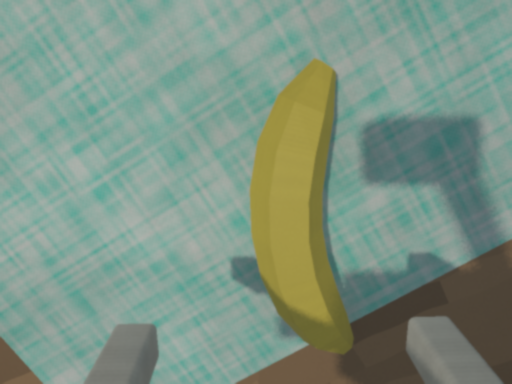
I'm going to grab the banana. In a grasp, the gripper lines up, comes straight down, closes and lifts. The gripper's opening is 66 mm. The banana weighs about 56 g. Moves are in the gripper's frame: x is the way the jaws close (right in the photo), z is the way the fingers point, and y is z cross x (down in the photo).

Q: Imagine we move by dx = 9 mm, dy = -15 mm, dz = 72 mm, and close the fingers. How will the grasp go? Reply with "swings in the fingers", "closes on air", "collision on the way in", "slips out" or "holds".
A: holds
